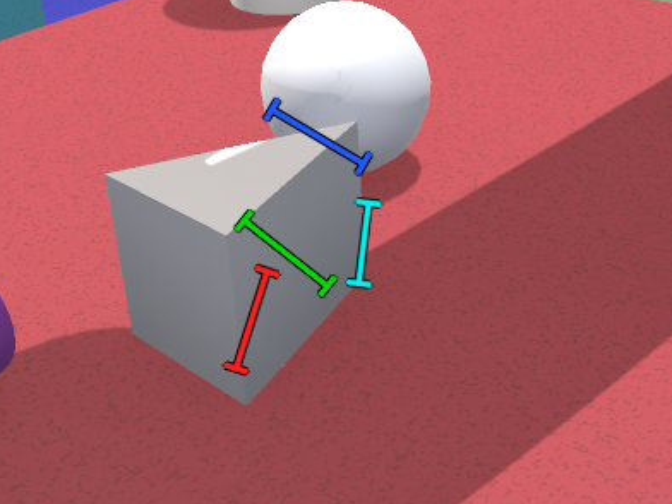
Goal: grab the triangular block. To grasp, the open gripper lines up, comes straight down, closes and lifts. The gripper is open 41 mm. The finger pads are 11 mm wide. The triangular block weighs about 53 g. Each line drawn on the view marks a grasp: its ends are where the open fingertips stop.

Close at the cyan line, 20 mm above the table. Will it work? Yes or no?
Yes
